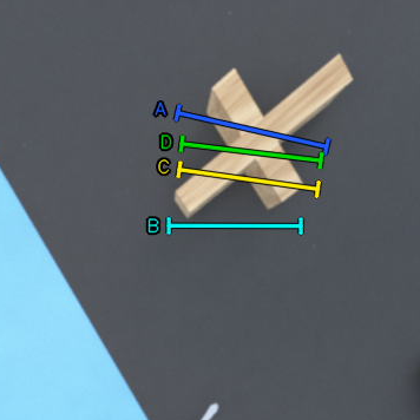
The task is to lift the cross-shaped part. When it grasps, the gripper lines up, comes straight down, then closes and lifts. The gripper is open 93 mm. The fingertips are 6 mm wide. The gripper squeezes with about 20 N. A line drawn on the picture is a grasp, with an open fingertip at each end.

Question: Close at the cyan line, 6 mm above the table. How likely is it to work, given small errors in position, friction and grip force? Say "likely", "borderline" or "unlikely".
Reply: unlikely
